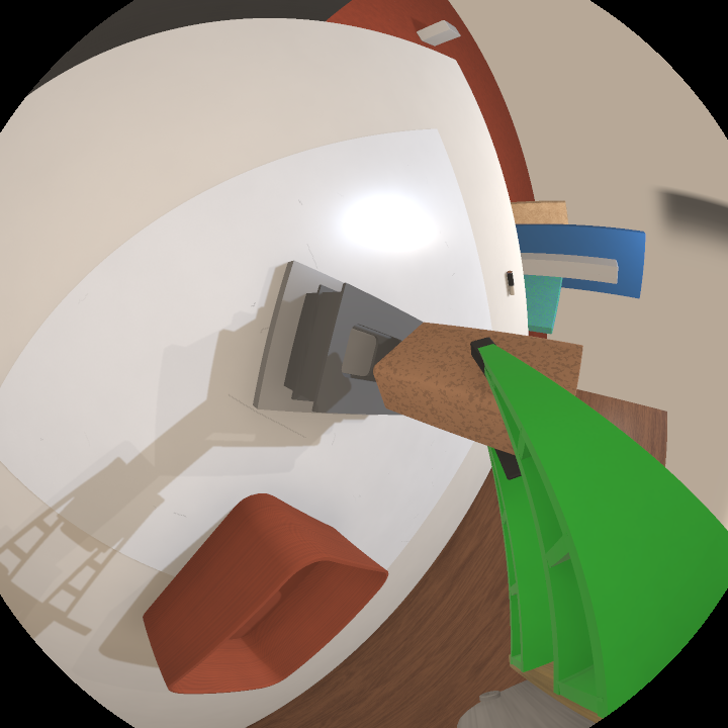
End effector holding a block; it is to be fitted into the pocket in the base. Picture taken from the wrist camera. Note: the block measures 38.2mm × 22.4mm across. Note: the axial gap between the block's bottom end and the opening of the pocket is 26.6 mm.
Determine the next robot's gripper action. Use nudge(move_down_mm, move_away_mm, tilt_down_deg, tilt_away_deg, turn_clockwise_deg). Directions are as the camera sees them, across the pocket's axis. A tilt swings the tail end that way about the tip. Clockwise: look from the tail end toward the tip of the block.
nudge(0.2, 8.5, 0, 0, 44)
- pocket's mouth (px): (375, 356)
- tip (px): (407, 363)
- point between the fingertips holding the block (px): (482, 379)
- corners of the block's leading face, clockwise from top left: (370, 368), (425, 320), (433, 360), (386, 411)
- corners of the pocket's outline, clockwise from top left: (352, 321), (404, 341), (393, 385), (339, 376)
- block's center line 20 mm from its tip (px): (447, 373)
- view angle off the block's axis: 54°
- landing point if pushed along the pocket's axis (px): (364, 354)
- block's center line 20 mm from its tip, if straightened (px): (447, 373)
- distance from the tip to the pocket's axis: 8.5 mm
